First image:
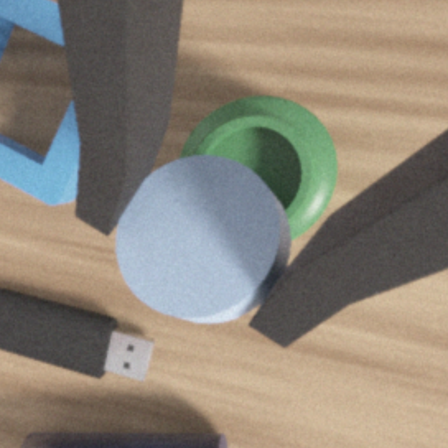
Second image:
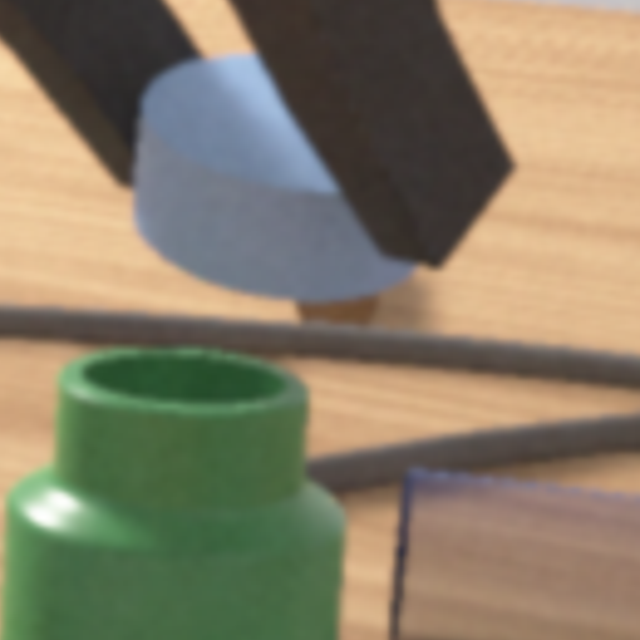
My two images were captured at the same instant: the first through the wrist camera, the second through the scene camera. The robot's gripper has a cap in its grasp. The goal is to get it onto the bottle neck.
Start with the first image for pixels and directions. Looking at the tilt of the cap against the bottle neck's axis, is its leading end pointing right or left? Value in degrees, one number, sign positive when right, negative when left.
8

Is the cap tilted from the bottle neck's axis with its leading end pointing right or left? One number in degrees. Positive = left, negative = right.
-8

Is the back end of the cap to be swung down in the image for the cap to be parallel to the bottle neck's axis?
Yes

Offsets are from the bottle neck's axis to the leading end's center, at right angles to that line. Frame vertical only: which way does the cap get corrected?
Toward the top

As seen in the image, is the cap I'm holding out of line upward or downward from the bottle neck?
downward

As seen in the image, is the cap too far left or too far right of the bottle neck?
Too far left
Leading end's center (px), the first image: (210, 247)
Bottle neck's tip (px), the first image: (248, 177)
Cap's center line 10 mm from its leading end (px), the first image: (196, 238)
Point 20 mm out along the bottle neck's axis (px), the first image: (237, 181)
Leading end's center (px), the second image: (278, 228)
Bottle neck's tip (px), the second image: (183, 378)
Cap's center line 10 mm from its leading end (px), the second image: (291, 135)
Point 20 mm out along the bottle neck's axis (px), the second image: (196, 166)
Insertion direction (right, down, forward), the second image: [-0.05, 0.98, 0.17]
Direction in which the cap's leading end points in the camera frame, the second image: [-0.08, 0.89, 0.46]
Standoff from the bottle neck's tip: 13 mm
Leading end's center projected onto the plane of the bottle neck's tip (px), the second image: (269, 357)
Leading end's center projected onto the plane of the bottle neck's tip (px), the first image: (219, 240)

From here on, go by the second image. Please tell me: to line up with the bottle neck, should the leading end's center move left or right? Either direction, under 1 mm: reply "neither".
Left
